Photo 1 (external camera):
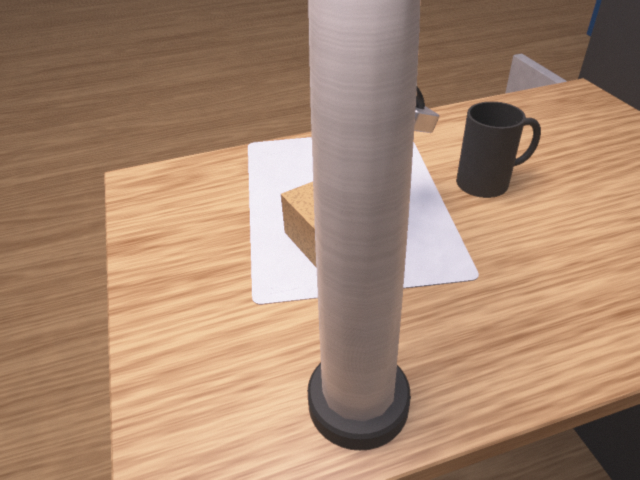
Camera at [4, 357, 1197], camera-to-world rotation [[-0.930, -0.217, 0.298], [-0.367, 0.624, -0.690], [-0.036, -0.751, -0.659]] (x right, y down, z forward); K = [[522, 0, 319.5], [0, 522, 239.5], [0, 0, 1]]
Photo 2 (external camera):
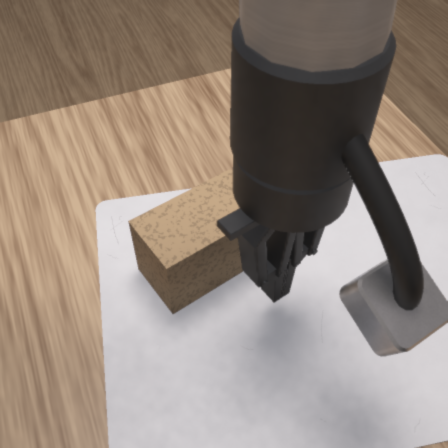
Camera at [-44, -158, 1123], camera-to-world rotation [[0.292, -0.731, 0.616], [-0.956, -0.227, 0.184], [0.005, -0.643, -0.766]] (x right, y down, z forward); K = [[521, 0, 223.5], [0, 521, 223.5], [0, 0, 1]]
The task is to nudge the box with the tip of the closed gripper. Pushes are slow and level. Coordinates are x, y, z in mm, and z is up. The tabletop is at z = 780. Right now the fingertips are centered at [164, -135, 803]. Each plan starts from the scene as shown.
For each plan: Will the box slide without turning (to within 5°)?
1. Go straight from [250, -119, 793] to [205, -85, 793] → Yes
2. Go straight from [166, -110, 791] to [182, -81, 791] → Yes
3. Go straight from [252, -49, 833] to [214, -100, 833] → No
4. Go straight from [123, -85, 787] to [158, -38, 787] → No
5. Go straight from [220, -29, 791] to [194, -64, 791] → Yes
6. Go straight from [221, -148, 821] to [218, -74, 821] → No
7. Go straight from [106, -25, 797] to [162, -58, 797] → Yes
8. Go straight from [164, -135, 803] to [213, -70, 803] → No
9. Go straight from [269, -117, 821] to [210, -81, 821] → Yes
